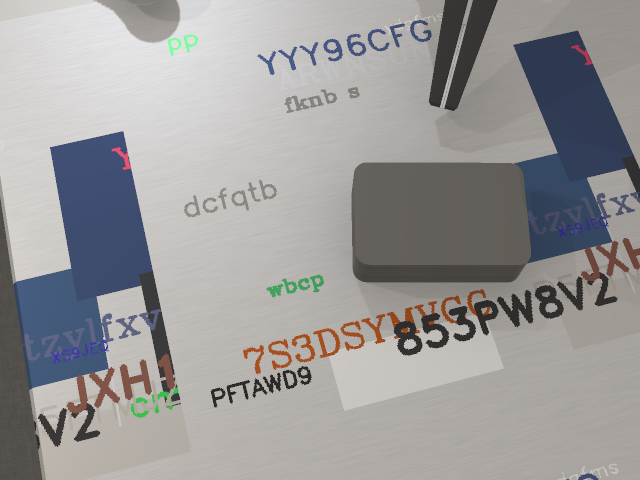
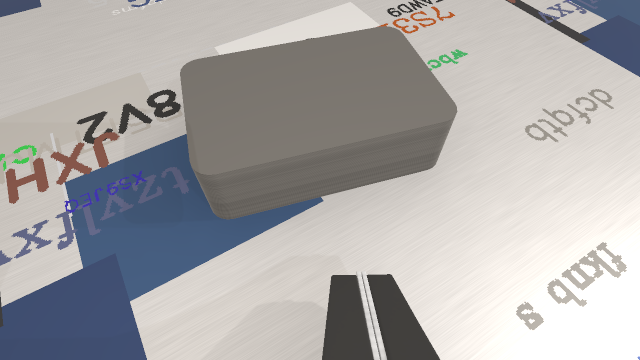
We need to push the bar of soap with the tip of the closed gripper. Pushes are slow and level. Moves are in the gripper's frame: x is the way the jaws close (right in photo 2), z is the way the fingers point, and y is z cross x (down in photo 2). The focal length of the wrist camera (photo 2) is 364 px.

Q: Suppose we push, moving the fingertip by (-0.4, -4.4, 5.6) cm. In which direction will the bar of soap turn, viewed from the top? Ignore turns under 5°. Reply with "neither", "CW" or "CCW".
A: CCW

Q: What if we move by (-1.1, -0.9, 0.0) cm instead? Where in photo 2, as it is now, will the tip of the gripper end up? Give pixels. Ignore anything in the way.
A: (316, 260)

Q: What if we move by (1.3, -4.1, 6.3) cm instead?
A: (377, 103)

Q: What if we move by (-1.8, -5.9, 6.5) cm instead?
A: (296, 53)

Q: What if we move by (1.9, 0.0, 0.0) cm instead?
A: (436, 290)

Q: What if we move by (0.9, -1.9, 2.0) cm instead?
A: (387, 191)

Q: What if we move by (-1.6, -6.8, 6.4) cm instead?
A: (299, 27)
